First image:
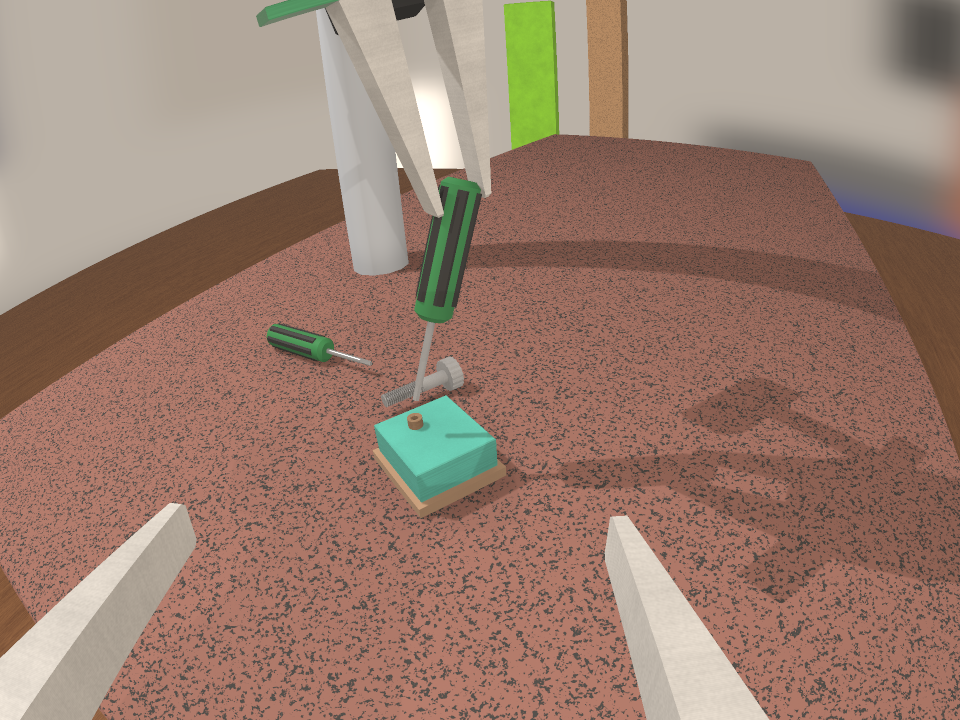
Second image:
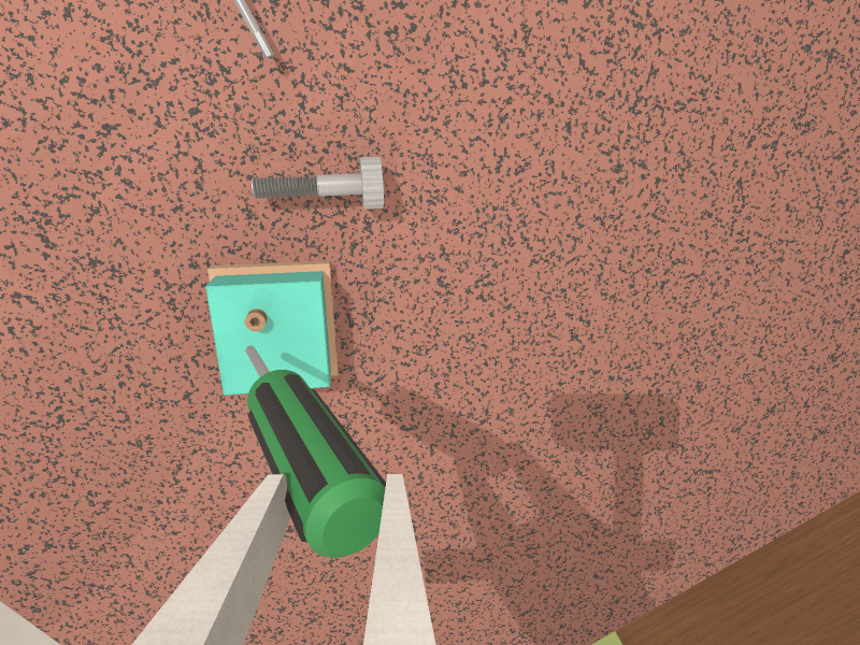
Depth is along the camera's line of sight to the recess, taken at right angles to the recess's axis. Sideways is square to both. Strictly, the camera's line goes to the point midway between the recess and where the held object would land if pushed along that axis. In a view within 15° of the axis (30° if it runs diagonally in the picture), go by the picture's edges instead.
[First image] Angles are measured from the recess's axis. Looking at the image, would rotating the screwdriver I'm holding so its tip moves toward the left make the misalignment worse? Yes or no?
Yes

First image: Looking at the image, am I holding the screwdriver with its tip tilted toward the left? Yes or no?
Yes

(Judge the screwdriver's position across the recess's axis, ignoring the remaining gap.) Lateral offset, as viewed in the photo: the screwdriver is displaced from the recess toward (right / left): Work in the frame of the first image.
Right

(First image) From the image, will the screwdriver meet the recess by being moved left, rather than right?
Yes

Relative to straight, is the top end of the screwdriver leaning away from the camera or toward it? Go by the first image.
It leans 8 degrees away from the camera.

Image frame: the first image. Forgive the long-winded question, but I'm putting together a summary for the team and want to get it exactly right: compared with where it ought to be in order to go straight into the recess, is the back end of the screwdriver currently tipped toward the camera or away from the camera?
Away

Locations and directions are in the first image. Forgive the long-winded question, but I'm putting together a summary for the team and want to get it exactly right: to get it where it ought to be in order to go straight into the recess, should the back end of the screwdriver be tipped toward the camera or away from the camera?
Toward

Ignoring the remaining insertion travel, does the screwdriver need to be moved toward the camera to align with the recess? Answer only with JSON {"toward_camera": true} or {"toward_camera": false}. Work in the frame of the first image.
{"toward_camera": false}

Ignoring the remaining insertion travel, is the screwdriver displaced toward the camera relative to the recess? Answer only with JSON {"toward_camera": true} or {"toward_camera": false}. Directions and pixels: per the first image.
{"toward_camera": true}
